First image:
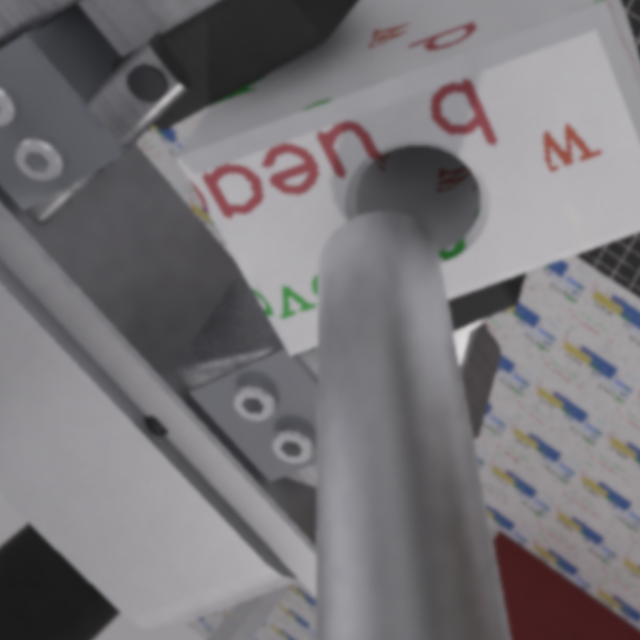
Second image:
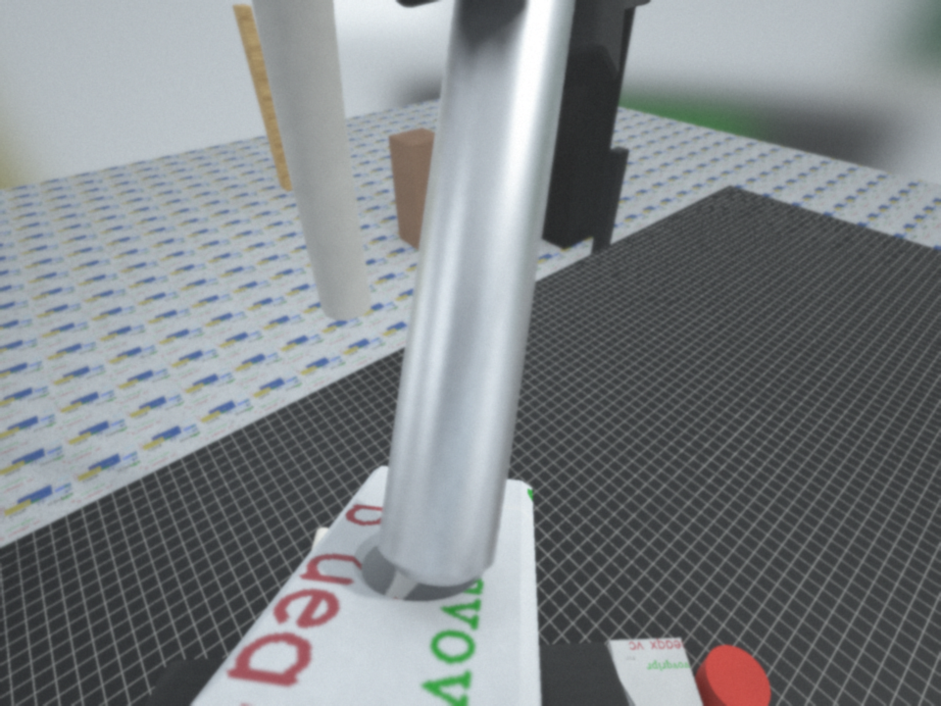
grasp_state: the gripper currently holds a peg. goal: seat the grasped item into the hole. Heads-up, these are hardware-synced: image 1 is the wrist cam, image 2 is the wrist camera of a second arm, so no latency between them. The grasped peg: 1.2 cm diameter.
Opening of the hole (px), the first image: [418, 205]
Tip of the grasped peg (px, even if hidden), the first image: [378, 253]
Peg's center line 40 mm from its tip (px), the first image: [407, 574]
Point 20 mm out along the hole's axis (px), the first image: [397, 323]
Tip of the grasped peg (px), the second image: [434, 564]
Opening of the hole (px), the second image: [420, 557]
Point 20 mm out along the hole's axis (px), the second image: [430, 384]
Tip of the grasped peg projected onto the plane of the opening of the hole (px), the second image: [433, 588]
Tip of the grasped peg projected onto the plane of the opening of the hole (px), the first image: [381, 239]

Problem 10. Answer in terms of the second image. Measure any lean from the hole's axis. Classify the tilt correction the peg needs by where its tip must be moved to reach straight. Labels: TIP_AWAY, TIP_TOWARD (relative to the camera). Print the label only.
TIP_AWAY

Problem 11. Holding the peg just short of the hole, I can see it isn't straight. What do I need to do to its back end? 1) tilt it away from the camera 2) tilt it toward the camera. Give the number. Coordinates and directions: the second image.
2

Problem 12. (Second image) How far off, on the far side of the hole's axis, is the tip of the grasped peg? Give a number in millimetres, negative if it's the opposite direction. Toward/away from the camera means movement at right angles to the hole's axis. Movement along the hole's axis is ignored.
-5.4

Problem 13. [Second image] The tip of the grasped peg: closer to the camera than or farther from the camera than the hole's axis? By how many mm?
Closer, 5.4 mm

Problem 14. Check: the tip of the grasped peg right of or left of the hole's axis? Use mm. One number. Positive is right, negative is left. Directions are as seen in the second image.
+1.5

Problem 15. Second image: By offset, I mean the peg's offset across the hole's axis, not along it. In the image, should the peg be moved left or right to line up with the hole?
Left

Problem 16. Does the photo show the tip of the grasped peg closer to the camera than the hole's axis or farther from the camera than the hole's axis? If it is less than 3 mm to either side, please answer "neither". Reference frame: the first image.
Farther
